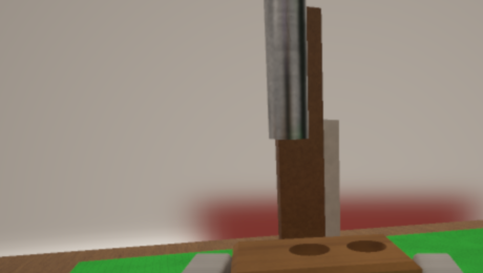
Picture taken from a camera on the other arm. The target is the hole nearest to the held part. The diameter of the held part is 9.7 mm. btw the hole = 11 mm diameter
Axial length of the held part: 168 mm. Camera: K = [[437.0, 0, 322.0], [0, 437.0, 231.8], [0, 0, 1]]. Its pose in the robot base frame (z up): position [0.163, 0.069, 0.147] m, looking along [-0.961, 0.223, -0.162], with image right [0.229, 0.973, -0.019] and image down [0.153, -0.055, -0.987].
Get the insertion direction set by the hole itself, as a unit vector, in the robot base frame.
[-0.10, 0.01, -0.99]
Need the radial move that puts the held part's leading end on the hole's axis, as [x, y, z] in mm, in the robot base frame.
[-0.1, 4.8, 0.1]
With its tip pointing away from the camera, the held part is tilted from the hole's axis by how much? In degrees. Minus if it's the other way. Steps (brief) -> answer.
If it were straight, the held part would be seen about 87° from end-on
It's seen about 87° from end-on
Its rear end leans 87 - 87 = 0°
So: 0
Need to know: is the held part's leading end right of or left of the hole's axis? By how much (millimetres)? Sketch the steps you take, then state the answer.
Tip at [288, 138], hole at [309, 249]
Gap along the axis ≈ 28.9 mm
Pushed straight in, it lands at [291, 250]
Its miss has a component of 18.0 px left
Scale that way ≈ 3.8 px/mm
Offset = 18.0 / 3.8 = 4.7 mm
So: Left, 4.7 mm
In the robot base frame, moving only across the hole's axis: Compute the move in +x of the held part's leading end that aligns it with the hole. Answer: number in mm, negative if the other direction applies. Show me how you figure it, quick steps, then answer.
Move right ≈ 4.7 mm, along [0.18, 0.98, -0.01]
Move away from the camera ≈ 1.0 mm, along [-0.98, 0.18, 0.10]
x: 4.7 × 0.18 + 1.0 × -0.98 = -0.1 mm
So: -0.1
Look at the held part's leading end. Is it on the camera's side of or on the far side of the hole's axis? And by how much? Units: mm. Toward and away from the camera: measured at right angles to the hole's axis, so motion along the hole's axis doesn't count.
Camera's side, 1.0 mm
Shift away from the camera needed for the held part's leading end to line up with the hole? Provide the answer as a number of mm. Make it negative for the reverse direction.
+1.0
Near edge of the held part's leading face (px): [288, 139]
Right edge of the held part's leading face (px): [308, 138]
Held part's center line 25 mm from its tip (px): [285, 27]
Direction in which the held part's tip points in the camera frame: [0.01, 0.96, 0.26]
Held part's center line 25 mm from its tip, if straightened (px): [285, 27]
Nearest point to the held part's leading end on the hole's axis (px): [307, 137]
